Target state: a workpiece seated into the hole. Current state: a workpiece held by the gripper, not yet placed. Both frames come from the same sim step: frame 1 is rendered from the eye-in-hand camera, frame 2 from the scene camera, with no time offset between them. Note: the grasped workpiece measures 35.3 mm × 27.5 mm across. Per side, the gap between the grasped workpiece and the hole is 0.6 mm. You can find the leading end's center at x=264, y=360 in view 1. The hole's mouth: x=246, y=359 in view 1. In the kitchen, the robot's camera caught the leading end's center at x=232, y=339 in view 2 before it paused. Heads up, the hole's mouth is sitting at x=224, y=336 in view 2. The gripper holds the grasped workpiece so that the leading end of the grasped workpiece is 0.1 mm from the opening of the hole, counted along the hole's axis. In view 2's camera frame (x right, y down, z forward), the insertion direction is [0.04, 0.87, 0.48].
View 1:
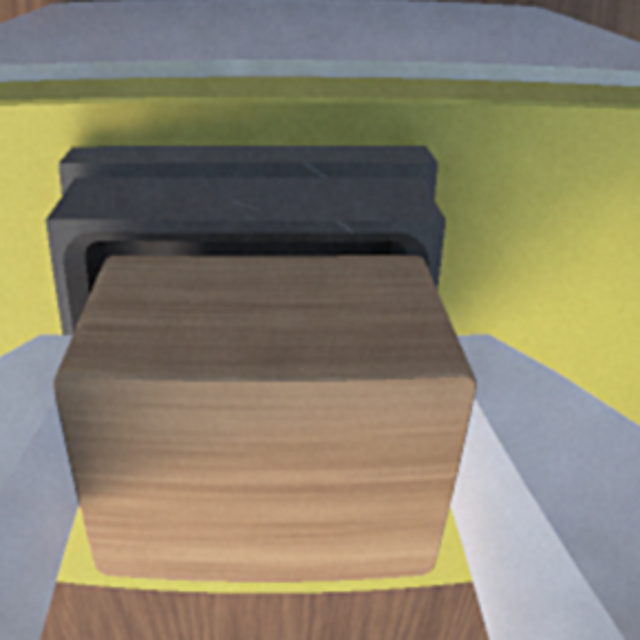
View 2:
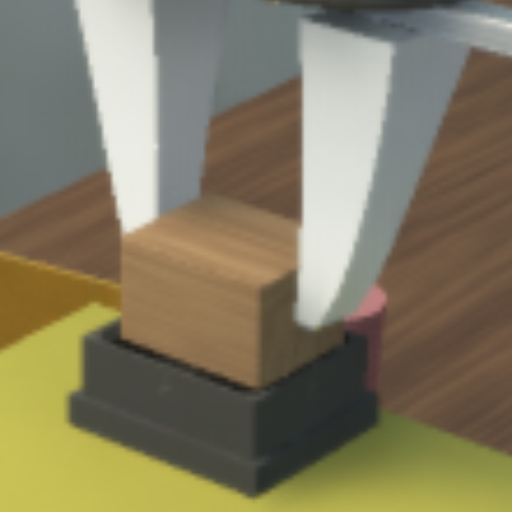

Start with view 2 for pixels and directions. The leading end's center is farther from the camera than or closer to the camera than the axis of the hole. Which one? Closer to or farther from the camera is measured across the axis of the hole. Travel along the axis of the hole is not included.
closer
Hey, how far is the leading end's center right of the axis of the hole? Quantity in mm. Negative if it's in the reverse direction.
1.7
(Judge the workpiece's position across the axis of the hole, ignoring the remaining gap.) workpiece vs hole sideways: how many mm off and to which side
1.7 mm, right
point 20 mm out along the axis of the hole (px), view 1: x=241, y=481
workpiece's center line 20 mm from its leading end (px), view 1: x=264, y=482
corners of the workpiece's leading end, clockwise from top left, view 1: x=103, y=254, x=426, y=254, x=402, y=443, x=127, y=443
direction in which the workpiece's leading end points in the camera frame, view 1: [0.00, -0.35, 0.94]
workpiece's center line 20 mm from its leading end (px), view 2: x=234, y=247
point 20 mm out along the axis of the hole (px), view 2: x=225, y=244
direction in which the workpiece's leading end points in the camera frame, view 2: [0.04, 0.87, 0.48]
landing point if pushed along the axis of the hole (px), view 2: x=232, y=340
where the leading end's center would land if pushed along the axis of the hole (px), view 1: x=264, y=359
